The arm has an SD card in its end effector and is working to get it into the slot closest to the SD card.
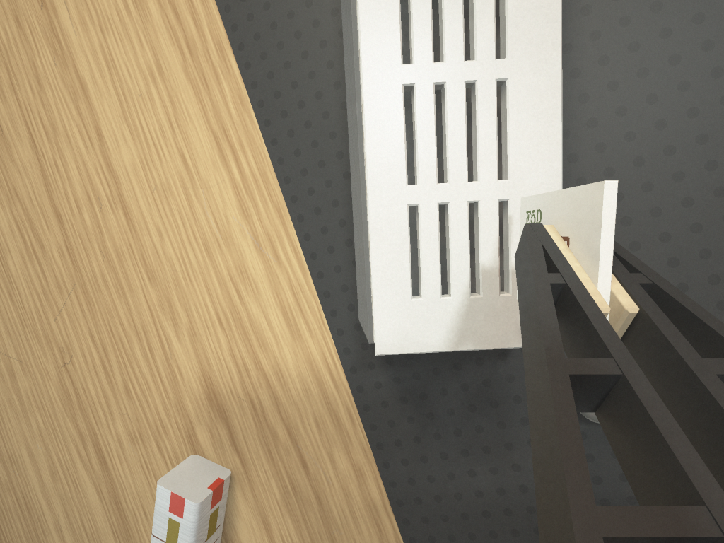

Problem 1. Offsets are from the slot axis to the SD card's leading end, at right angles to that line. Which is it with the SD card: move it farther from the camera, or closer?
Move it closer to the camera, 1 mm.

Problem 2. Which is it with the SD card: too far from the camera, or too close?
Too far from the camera, 1 mm.

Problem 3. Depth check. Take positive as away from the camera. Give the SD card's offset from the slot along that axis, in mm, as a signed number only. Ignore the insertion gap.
+1

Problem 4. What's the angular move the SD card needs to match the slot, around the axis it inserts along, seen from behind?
3 degrees counterclockwise
